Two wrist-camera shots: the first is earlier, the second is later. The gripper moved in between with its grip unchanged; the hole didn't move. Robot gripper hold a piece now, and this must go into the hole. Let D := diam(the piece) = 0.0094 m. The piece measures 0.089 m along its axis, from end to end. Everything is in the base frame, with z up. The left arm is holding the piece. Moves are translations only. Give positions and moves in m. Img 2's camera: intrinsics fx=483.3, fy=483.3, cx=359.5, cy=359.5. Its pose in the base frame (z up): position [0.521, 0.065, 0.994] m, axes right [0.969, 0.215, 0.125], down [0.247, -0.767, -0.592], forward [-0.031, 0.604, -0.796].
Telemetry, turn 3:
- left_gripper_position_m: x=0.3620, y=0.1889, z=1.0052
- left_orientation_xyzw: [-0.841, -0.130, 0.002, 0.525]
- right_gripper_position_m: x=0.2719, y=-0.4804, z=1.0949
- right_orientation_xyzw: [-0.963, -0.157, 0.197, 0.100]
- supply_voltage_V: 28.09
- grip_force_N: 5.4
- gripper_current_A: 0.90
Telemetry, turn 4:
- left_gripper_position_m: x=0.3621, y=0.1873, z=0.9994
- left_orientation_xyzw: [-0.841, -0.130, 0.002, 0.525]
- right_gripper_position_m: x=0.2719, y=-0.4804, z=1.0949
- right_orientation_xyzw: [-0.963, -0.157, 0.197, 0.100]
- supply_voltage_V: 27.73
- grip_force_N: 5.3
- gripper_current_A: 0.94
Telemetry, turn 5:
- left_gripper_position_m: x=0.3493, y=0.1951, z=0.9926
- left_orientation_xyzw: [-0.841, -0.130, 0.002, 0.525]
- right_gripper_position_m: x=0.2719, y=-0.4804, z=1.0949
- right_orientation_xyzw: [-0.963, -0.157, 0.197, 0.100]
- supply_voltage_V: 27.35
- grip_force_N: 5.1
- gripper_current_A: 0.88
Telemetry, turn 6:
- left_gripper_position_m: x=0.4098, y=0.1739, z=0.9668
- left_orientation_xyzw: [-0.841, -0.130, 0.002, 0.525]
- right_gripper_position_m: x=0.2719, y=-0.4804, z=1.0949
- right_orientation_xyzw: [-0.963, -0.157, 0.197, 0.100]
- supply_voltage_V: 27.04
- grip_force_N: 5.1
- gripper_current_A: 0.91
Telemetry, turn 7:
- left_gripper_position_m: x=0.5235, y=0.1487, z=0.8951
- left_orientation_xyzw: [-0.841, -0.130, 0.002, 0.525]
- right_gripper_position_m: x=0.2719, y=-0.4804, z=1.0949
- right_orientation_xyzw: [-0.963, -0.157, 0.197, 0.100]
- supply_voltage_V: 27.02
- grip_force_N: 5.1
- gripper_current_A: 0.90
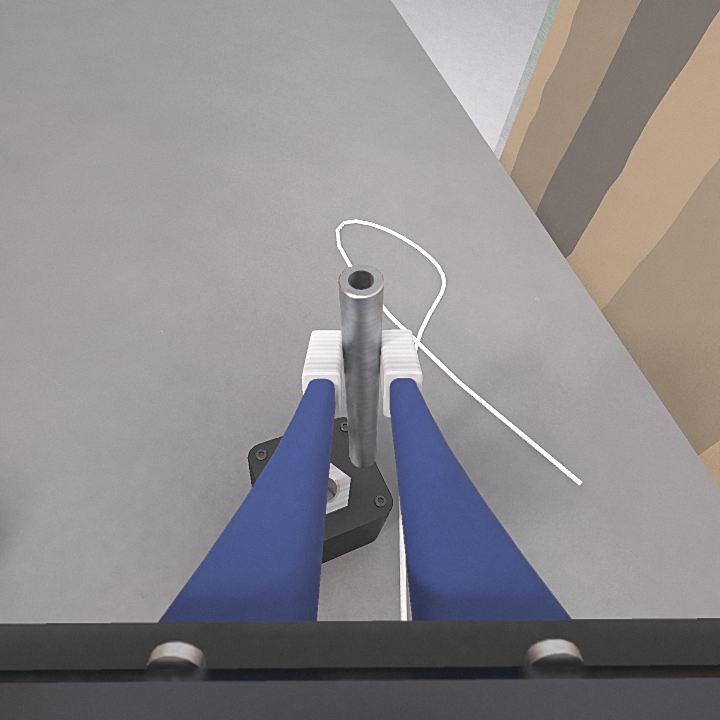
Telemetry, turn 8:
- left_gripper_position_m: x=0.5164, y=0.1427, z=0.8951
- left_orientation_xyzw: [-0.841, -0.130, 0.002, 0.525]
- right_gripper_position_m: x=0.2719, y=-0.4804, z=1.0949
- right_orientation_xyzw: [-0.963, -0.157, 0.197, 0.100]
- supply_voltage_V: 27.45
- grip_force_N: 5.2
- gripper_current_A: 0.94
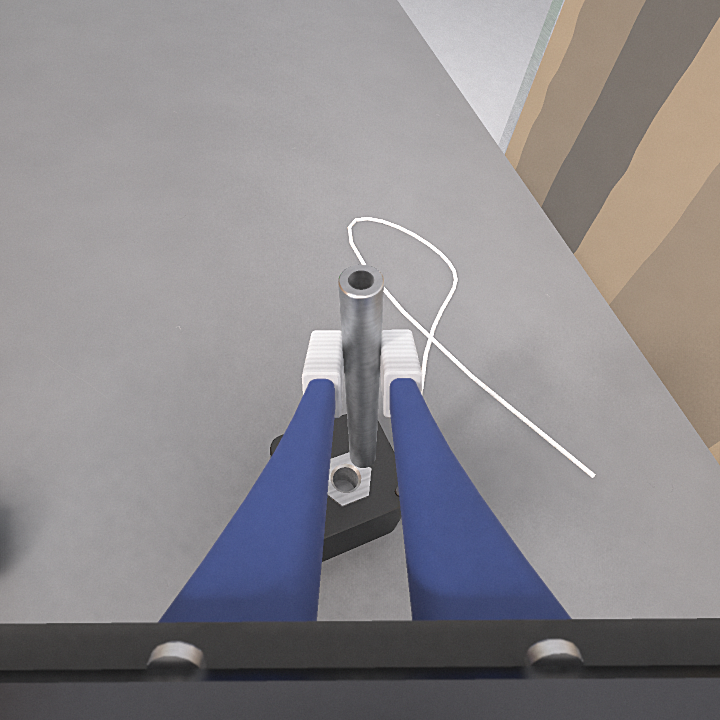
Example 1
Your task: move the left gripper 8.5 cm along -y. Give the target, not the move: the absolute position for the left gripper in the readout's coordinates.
x=0.5164, y=0.0577, z=0.8951
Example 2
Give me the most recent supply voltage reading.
27.45 V
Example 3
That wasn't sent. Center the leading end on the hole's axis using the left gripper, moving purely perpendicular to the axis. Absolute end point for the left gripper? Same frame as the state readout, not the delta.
x=0.5125, y=0.1420, z=0.8951
